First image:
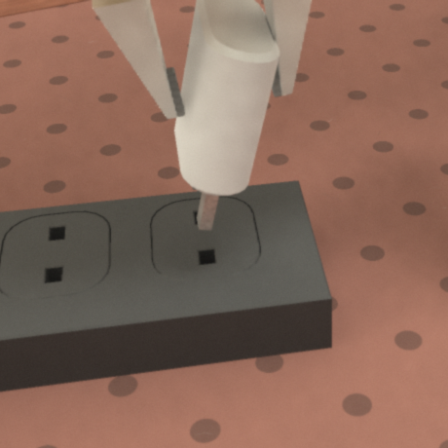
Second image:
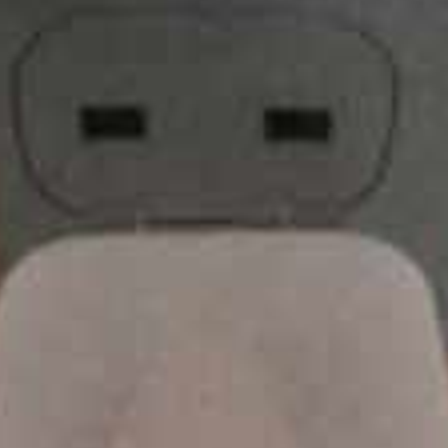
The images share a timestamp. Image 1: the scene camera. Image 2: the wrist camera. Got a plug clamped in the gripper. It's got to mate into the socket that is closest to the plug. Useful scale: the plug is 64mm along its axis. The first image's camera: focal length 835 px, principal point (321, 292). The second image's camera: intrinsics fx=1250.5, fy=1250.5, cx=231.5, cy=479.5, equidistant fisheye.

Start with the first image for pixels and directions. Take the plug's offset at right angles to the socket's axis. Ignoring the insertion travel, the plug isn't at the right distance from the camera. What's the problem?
It's too close to the camera.
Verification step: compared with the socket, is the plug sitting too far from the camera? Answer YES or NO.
NO
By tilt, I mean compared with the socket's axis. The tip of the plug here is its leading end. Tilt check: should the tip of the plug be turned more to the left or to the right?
right
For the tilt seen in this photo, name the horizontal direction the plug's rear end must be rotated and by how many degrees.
Left, 15°
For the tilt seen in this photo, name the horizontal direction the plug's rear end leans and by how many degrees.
Right, 15°
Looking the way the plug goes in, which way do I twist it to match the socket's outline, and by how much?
Clockwise, 2°
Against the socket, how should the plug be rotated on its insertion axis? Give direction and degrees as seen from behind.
Clockwise 2°
